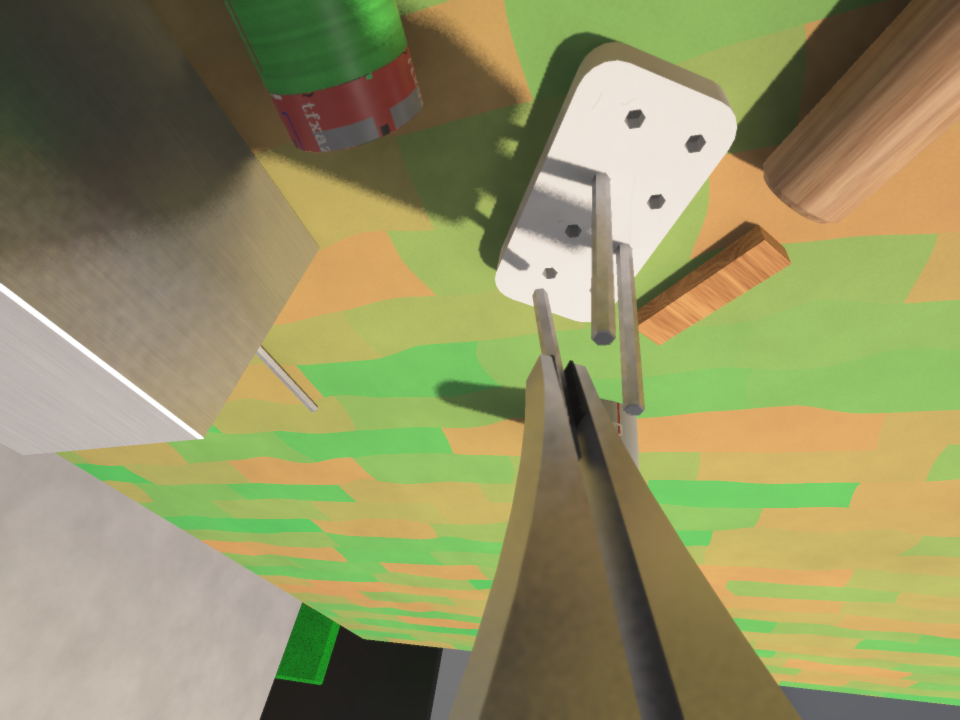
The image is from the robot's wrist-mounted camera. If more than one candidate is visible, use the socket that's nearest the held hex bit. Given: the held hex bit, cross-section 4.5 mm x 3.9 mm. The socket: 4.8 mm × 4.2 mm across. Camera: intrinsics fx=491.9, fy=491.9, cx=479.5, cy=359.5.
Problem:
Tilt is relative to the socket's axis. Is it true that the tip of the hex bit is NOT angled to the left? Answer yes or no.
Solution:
no

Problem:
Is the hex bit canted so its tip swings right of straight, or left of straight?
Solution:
Left

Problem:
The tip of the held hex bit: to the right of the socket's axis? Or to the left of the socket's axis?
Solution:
Left

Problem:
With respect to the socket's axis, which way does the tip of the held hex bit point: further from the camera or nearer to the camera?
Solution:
Further

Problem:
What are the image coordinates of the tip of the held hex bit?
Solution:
(539, 293)

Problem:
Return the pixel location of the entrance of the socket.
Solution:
(549, 273)

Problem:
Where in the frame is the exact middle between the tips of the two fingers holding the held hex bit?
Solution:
(554, 370)

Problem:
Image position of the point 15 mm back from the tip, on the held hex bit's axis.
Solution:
(545, 322)

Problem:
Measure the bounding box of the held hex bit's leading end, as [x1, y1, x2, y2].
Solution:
[532, 287, 547, 300]

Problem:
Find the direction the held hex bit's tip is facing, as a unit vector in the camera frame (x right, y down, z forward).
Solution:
[0.00, -0.62, 0.78]

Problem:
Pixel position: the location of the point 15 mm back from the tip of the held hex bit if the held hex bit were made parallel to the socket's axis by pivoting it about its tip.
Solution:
(535, 330)

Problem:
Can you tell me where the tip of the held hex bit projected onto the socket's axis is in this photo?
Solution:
(547, 296)

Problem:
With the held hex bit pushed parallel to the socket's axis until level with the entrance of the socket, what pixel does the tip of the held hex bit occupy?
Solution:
(542, 270)
